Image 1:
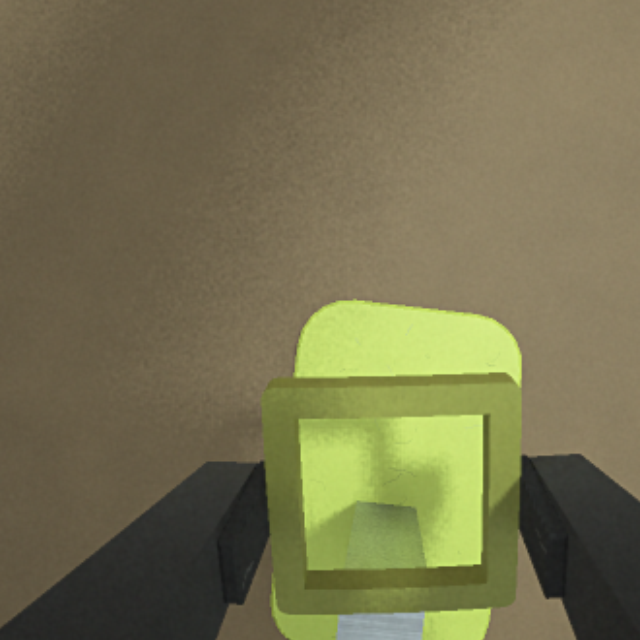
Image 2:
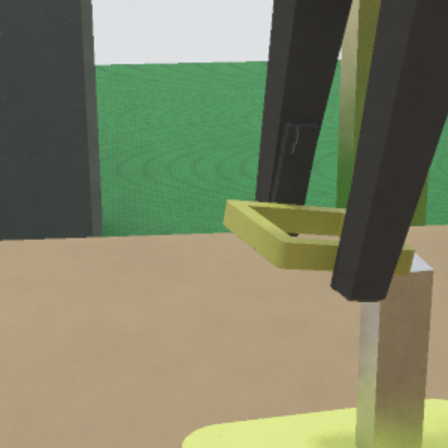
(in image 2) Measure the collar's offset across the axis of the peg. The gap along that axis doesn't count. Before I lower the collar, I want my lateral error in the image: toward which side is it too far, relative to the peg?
The left.

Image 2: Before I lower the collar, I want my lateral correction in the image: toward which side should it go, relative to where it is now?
The right.

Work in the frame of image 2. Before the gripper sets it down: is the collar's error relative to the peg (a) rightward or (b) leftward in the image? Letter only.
b

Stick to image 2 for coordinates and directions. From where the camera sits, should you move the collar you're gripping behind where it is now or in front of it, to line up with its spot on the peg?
Behind

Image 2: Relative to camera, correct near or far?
Far

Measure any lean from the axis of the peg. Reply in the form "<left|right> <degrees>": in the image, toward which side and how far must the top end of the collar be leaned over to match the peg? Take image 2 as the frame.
left 9.4

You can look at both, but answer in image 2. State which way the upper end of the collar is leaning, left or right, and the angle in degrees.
Right, 9.4 degrees

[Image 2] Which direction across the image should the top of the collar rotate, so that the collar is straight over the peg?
Left

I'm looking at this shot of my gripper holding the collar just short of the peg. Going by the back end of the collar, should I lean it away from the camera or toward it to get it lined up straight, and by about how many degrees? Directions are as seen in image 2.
Toward the camera, 6.3°
